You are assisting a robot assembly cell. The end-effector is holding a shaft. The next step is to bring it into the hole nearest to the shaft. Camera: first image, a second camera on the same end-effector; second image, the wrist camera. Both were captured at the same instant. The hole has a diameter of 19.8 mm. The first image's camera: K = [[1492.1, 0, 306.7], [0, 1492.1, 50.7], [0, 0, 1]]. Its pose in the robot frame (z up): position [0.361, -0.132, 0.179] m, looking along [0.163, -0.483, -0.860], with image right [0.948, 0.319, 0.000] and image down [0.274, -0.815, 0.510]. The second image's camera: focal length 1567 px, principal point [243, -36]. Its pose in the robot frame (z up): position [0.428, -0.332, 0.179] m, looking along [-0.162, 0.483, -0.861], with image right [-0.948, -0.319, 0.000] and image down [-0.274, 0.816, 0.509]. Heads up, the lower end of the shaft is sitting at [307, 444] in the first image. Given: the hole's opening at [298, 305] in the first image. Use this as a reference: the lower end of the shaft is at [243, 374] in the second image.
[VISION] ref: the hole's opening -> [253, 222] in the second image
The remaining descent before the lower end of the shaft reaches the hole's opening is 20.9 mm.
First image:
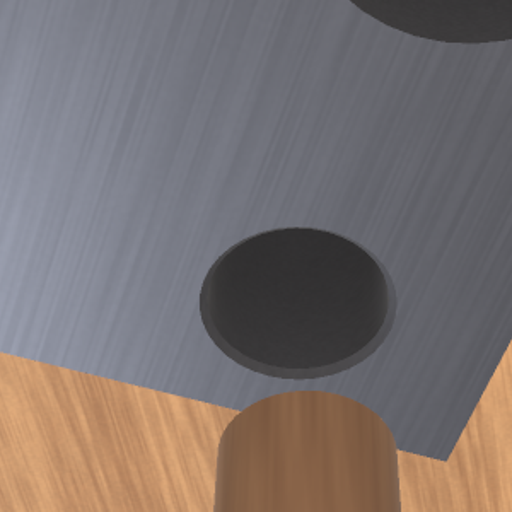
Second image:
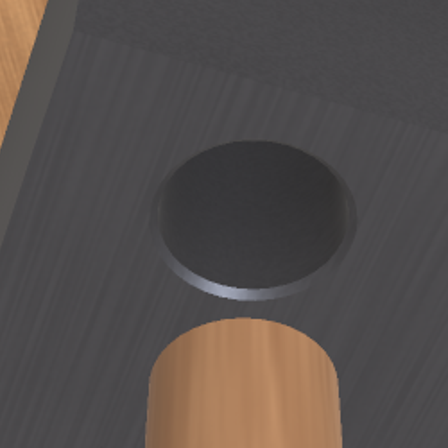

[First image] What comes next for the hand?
Shift the shaft 1.0 mm left. Then guide it straight in.
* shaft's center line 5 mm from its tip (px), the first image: [307, 483]
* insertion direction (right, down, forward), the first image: [0.00, -0.51, 0.86]
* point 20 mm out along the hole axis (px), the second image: [254, 364]
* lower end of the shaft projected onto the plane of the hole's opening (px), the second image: [243, 225]
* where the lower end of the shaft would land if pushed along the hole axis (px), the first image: [307, 302]

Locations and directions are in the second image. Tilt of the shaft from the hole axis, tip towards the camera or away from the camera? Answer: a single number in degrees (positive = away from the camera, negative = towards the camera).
0.0
